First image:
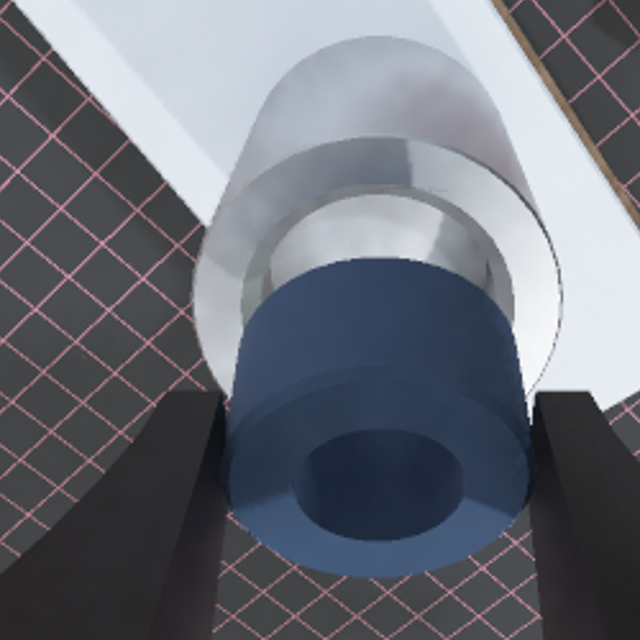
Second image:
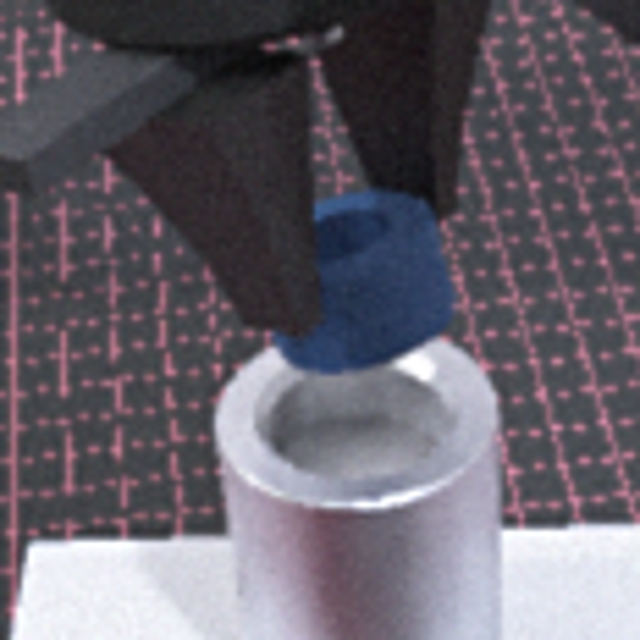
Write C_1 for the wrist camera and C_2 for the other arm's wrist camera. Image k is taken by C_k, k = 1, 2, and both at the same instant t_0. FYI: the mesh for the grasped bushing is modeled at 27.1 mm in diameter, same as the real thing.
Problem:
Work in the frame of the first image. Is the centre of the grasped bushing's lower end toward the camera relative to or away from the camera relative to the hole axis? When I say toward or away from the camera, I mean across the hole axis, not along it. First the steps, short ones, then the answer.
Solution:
The first image: leading end at [378, 367], hole at [378, 312]
The second image: leading end at [366, 322], hole at [356, 410]
Let g be the gap along the axis, d the offset away from the first image's camera, and s the offset to the right in the first image
s ≈ 0.1 mm
In the first image it looks 5.3 mm out along the axis: 0.45 g + 0.89 d = 5.3
In the second image it looks 12.6 mm out along the axis: 0.77 g + 0.42 d - 0.49 s = 12.6
Solving: g = 18.2 mm, d = -3.2 mm
Final answer: Toward
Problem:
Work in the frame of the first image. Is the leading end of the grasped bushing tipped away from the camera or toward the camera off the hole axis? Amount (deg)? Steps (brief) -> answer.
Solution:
Leading end at [378, 367]
10 mm back along its center line: [379, 445]
If it were straight, that would be at [378, 425]
The difference has a component of 22.6 px away from the camera
At about 9.58 px/mm, that's 22.6 / 9.58 = 2.4 mm
Its rear end leans asin(2.4 / 10) = 14° that way, so its leading end points toward the camera
Final answer: Toward, 14°
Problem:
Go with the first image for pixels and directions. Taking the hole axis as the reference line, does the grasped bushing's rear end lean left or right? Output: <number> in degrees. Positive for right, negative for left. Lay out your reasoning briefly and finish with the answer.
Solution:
Leading end at [378, 367]
10 mm back along its center line: [379, 445]
If it were straight, that would be at [378, 425]
The difference has a component of 1.5 px right
At about 11.35 px/mm, that's 1.5 / 11.35 = 0.1 mm
Its rear end leans asin(0.1 / 10) = 1° that way, so its leading end points left
Final answer: 1
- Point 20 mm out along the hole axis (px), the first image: [377, 406]
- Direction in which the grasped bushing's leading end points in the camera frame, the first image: [-0.05, -0.60, 0.80]
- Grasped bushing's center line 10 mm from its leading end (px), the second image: [348, 263]
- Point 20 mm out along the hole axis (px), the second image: [348, 305]
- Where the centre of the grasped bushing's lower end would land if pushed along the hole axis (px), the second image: [372, 418]
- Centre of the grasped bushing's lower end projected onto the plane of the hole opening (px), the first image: [379, 287]
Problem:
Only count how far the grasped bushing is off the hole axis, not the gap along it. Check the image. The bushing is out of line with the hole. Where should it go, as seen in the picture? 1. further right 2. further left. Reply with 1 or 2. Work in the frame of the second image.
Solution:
2
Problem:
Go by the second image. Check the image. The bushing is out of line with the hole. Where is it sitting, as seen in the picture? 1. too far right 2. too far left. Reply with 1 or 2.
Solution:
1
